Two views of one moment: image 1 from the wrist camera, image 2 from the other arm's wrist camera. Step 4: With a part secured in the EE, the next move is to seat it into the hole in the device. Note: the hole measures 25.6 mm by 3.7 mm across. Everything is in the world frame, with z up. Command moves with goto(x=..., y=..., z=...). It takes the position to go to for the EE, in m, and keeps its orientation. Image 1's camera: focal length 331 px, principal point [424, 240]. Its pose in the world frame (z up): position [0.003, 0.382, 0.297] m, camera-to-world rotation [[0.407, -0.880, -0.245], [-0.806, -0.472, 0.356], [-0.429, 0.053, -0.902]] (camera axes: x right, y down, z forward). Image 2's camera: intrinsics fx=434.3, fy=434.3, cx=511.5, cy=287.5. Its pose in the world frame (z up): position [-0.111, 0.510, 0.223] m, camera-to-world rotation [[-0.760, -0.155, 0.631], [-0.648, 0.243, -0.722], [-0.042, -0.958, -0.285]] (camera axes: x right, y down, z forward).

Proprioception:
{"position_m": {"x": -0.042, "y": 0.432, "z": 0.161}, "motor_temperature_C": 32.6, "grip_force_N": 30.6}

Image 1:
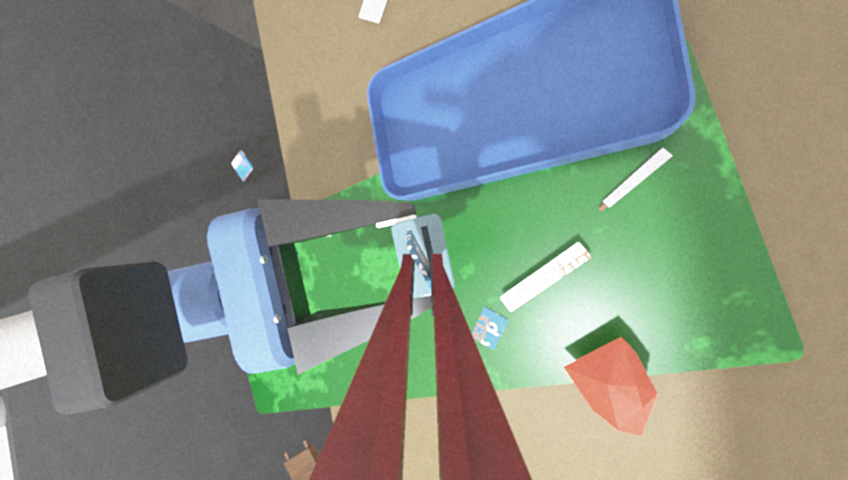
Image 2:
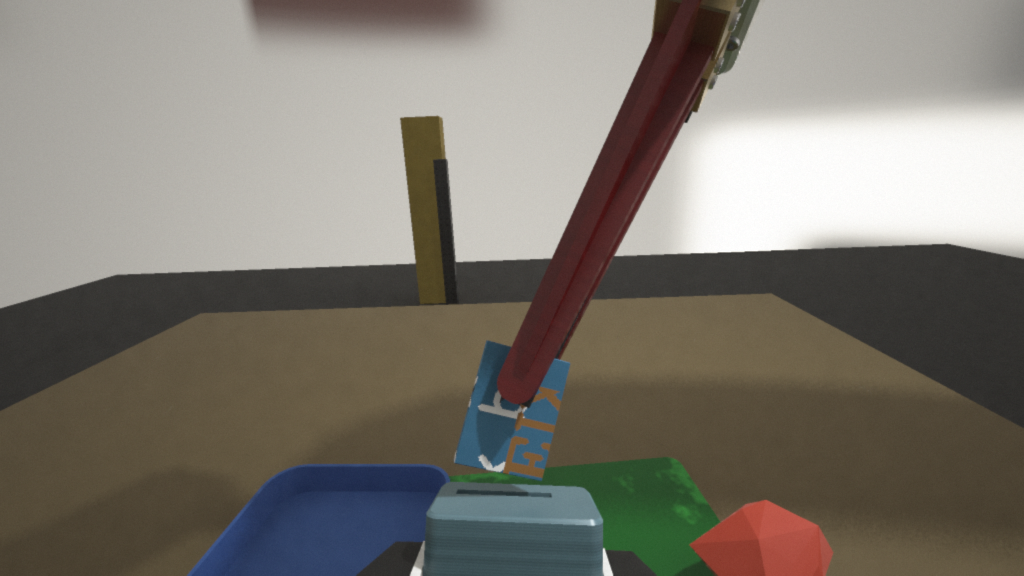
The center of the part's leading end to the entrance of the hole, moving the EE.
goto(x=-0.042, y=0.430, z=0.153)
